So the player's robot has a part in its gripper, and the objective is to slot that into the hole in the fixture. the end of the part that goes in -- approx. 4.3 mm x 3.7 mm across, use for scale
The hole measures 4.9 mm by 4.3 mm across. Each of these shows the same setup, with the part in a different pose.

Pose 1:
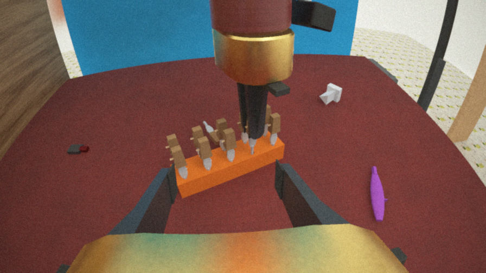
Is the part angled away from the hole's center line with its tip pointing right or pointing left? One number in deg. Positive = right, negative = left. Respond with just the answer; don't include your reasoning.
-1.4
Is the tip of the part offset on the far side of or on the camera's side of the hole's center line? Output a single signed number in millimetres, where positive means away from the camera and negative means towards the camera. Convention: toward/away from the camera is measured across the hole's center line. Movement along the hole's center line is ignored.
-4
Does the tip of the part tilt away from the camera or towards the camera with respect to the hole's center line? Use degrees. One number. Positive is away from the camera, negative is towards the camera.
2.4
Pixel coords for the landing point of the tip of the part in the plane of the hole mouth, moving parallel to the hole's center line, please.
(251, 154)
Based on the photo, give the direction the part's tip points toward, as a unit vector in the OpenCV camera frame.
[0.00, 0.73, 0.68]

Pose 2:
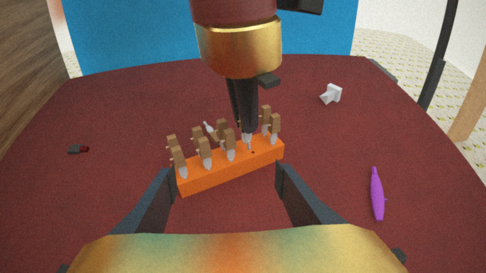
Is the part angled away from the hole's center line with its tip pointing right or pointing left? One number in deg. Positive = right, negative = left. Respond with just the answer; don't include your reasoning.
4.0
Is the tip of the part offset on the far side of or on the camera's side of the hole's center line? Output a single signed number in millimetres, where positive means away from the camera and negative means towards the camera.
-9
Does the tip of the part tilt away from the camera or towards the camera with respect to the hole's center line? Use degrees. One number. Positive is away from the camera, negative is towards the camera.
1.9
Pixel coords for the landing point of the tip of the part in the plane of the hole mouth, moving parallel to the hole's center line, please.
(249, 157)
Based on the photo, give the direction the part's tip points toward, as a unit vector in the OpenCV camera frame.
[0.09, 0.73, 0.67]
